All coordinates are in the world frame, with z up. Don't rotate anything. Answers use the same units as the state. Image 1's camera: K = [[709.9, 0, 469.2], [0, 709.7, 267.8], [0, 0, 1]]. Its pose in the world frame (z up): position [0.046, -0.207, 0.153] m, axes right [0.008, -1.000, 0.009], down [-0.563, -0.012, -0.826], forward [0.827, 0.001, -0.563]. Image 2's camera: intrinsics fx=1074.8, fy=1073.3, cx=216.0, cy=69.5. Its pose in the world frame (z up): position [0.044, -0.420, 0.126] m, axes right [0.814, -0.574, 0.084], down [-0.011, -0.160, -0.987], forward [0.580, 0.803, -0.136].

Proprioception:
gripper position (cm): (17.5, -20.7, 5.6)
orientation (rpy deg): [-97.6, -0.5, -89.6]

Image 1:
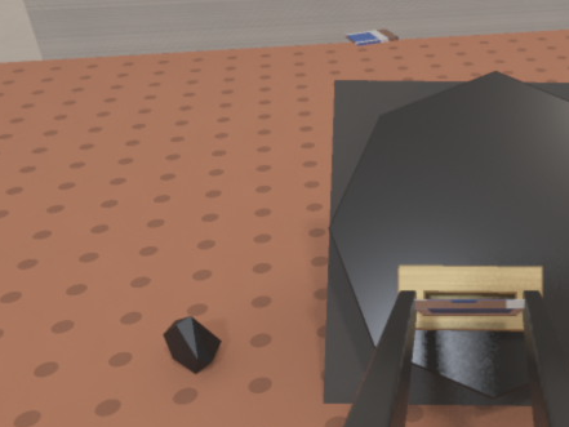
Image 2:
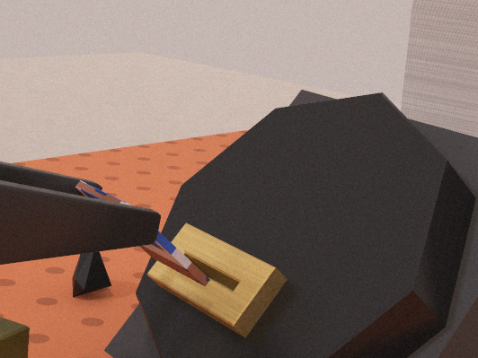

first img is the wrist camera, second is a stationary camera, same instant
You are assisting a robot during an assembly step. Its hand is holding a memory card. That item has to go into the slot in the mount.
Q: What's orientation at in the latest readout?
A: [-97.6, -0.5, -89.6]

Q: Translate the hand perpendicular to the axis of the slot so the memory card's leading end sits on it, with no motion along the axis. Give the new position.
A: (17.8, -20.7, 5.9)
